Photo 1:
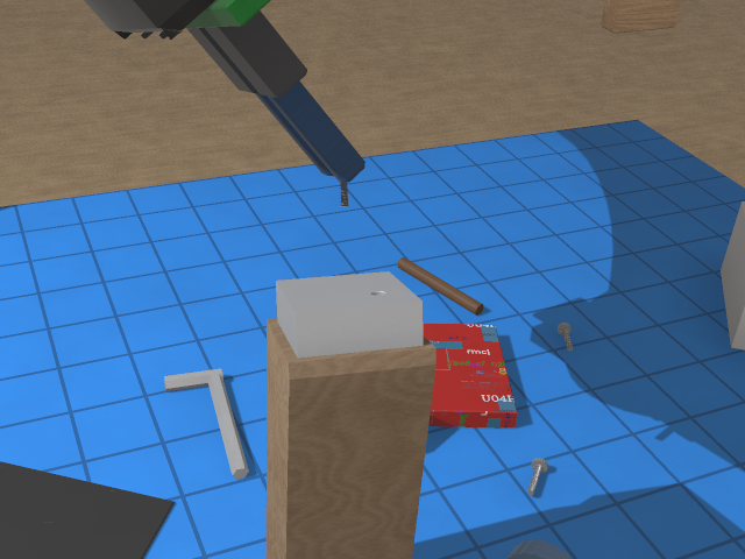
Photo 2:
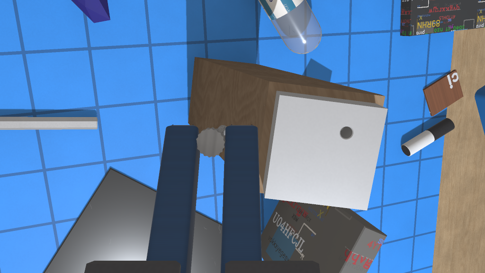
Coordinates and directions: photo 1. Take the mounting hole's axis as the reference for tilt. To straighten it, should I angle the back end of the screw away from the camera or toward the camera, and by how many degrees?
Toward the camera, 7 degrees

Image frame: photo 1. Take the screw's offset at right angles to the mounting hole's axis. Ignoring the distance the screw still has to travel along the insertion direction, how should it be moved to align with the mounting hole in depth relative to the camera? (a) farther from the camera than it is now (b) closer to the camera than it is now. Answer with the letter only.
b

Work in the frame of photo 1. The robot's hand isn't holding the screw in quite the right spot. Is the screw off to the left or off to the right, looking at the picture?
It's off to the left.

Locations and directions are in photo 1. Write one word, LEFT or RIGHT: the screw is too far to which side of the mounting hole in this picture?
LEFT
